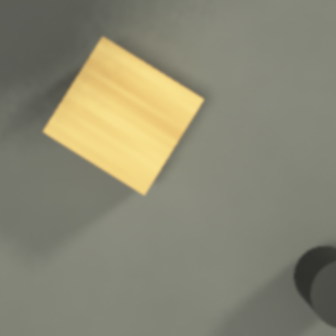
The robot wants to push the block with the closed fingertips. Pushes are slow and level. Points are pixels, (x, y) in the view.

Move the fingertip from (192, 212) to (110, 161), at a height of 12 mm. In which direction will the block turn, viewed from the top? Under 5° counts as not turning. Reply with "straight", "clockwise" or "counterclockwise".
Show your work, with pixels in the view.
In the view, it goes mostly left.
The center of mass is at (125, 116).
The push's line passes below the center of mass.
Pushing left, below the center of mass, turns it clockwise.
Answer: clockwise
